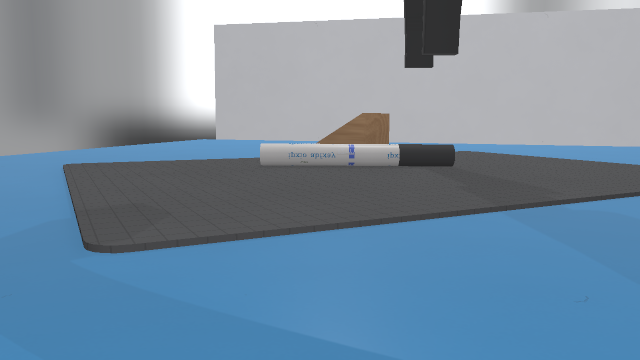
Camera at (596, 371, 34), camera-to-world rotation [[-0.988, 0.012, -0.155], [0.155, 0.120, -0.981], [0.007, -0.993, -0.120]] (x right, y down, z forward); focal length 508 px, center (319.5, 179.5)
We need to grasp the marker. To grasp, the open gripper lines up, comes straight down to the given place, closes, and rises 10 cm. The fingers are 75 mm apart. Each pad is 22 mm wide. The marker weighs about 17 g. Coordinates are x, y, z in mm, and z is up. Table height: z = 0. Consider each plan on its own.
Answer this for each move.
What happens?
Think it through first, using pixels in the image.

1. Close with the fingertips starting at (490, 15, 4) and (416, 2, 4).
Open fingertips: (387, 160) and (474, 158)
Their height above the table: 4 mm
Way in: a finger hits the marker at (385, 144).
Answer: A finger hits the marker on the way in.

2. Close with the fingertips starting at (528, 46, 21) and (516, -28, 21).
Open fingertips: (345, 139) and (341, 135)
Their height above the table: 21 mm
Way in: clear.
Between the pads: nothing. They close 5 mm short of it.
Answer: The fingers miss it, and close on air.

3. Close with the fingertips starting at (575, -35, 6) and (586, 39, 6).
Open fingertips: (266, 154) and (255, 162)
Their height above the table: 6 mm
Way in: clear.
The fingers overlap it by 10 mm from their tips.
Width at the pads: 15 mm
Once gripped, the pads press on it head-on.
Weight: about 17 g
Center of mass: (357, 154), 66 mm horizontally from the middle of where it's gripped
The pads can hold that.
Answer: It's held firmly, and lifts cleanly.

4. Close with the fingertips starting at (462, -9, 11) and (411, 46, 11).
Open fingertips: (413, 149) and (510, 154)
Their height above the table: 11 mm
Way in: clear.
The fingers overlap it by 6 mm from their tips.
They meet a corner or a slope.
That's too steep for friction to hold.
Answer: It slips out as the fingers close.

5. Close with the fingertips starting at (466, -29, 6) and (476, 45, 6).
Open fingertips: (400, 153) and (419, 161)
Their height above the table: 6 mm
Way in: clear.
The fingers overlap it by 10 mm from their tips.
Width at the pads: 16 mm
Once gripped, the pads press on it head-on.
Weight: about 17 g
Center of mass: (357, 154), 36 mm horizontally from the middle of where it's gripped
The pads can hold that.
Answer: It's held firmly, and lifts cleanly.
